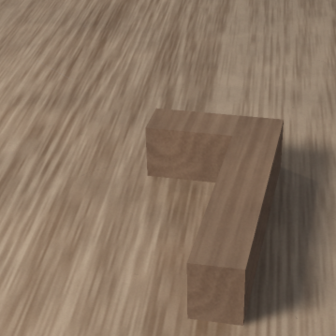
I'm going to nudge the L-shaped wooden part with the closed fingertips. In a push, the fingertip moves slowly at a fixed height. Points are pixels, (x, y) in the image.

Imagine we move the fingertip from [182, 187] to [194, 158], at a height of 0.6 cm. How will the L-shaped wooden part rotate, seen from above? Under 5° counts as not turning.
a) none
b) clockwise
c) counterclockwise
b
